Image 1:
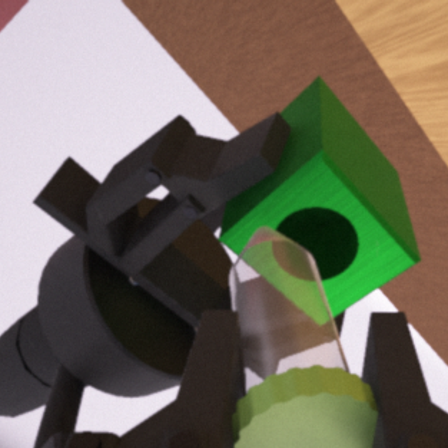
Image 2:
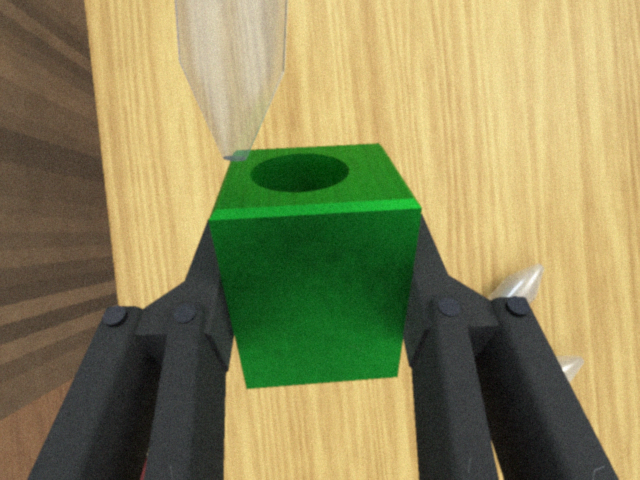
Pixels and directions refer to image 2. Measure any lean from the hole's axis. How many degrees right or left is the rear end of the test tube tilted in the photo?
8° right.
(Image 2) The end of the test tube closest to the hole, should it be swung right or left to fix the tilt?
It should be swung right.
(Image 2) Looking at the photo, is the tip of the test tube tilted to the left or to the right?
To the left.
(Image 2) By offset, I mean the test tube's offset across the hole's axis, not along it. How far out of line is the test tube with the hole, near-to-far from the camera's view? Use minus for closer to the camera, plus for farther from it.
-4.0 mm
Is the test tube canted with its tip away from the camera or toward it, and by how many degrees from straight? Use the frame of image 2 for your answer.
Tip toward the camera, 7°
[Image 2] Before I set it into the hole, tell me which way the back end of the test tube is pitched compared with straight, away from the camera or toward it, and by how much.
Away from the camera by 7°
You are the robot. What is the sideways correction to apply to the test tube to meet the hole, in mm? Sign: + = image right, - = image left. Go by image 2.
+15.3 mm
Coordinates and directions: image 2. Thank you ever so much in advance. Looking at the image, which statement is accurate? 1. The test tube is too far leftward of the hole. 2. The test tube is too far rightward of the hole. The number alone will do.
1
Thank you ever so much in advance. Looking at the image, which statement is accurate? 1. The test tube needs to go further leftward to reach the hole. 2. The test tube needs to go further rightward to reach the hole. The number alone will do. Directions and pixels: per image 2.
2
